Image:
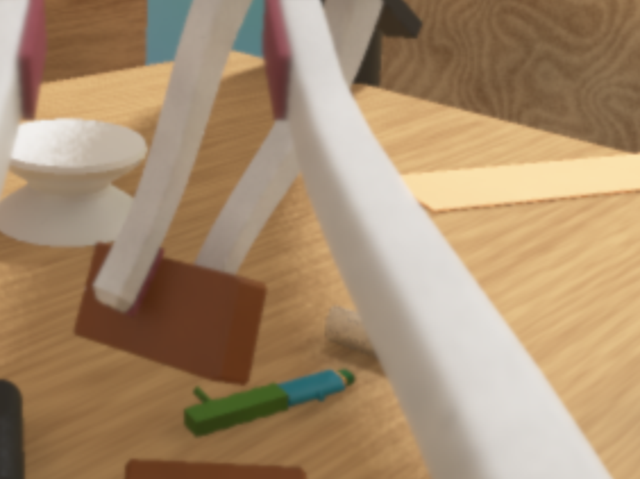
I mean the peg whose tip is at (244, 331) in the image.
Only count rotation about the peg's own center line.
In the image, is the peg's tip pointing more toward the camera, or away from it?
toward
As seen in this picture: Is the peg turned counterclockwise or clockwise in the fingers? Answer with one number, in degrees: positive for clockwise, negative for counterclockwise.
-14
